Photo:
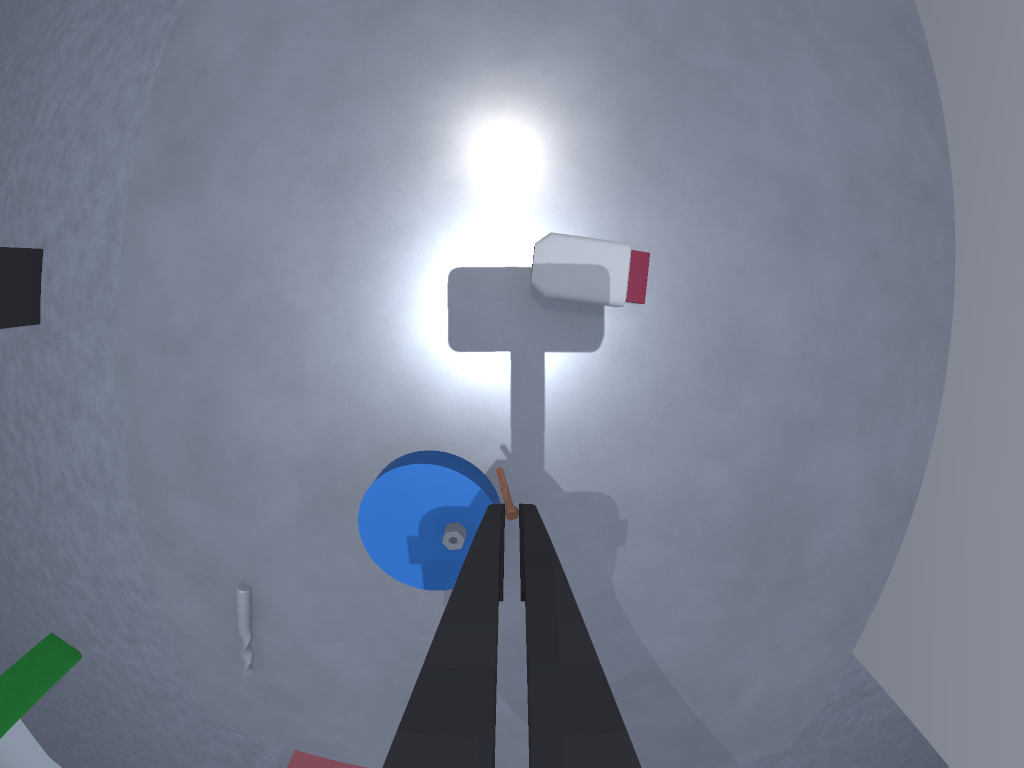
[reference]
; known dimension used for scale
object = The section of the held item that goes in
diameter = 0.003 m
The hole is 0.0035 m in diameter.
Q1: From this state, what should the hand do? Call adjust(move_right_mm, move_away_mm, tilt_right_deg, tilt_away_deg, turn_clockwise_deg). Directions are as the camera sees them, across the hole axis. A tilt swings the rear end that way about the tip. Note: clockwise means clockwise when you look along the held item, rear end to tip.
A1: adjust(-13.9, 40.7, -14, -17, 0)

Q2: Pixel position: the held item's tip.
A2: x=499, y=469

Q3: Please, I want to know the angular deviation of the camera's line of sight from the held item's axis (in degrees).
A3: 41 degrees

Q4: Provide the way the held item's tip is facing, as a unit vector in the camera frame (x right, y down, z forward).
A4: [-0.20, -0.47, 0.86]

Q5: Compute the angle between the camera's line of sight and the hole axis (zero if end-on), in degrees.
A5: 31 degrees

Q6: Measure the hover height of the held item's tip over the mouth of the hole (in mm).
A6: 7.4 mm

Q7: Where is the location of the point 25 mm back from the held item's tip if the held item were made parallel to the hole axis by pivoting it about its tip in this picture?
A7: x=497, y=494

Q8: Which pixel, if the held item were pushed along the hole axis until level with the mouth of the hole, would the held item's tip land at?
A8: x=499, y=463
